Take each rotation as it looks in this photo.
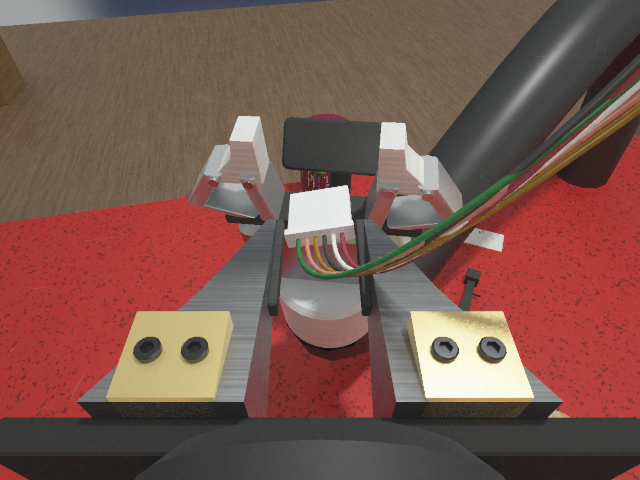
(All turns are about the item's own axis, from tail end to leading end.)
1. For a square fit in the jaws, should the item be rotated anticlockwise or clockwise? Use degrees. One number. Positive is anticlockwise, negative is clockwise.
-11
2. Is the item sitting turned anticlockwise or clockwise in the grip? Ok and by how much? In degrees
11 deg anticlockwise
